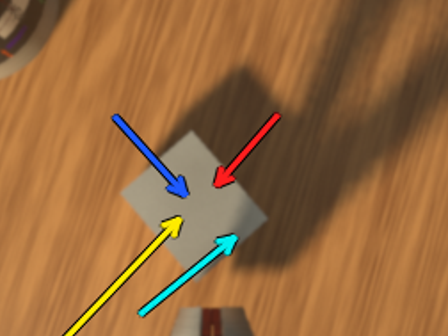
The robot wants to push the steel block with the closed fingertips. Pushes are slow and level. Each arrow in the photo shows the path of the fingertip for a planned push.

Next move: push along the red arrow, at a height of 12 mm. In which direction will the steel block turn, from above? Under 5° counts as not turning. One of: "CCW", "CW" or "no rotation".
no rotation
